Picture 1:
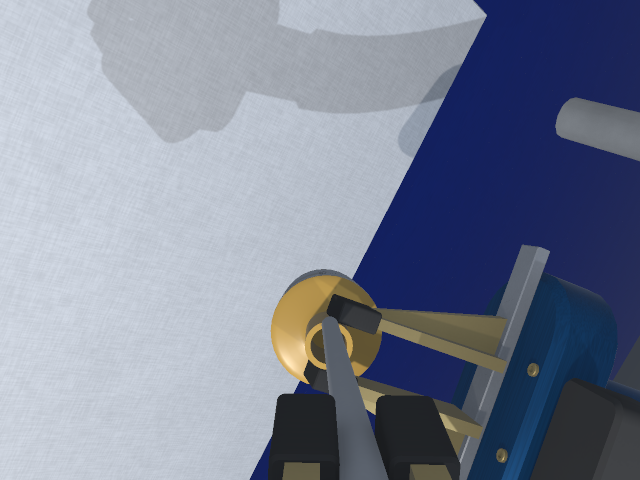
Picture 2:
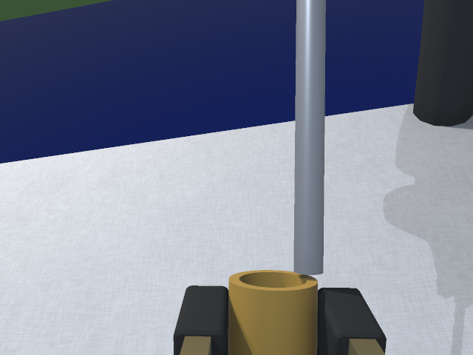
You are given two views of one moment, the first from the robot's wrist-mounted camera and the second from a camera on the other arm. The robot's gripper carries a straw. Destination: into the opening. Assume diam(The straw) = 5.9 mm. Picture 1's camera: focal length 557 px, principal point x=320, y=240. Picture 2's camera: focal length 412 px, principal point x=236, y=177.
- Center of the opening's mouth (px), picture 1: x=328, y=345
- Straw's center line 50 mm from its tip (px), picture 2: x=310, y=25
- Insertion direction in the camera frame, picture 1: [-0.01, 0.01, 1.00]
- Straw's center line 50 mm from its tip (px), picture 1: x=335, y=351
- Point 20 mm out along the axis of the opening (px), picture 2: x=273, y=177
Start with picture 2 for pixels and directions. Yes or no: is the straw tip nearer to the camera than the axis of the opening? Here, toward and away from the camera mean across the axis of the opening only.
No
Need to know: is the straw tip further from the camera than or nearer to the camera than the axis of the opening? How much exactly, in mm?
Further, 3.2 mm
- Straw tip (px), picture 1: x=329, y=324
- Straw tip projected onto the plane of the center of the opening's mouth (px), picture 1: x=329, y=324
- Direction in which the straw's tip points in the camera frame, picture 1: [-0.01, 0.01, 1.00]
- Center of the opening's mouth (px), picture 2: x=272, y=279
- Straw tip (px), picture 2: x=308, y=271
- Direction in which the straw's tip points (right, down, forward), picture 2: [-0.01, 1.00, -0.02]
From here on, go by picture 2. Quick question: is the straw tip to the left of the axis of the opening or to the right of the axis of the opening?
Right
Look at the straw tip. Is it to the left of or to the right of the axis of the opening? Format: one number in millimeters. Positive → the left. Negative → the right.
-7.0
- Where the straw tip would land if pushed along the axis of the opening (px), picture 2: x=308, y=277
